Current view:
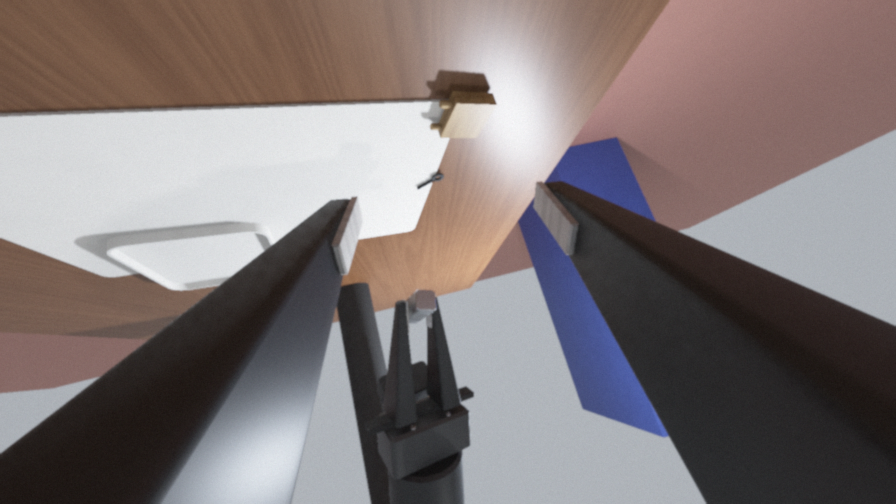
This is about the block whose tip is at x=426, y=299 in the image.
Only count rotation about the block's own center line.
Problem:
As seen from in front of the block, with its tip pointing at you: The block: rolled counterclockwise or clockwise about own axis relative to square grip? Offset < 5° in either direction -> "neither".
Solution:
clockwise
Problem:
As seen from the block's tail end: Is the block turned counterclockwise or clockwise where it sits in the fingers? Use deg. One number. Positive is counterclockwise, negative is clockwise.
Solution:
+12
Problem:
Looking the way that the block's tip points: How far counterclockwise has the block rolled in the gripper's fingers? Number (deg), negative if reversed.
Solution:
+12
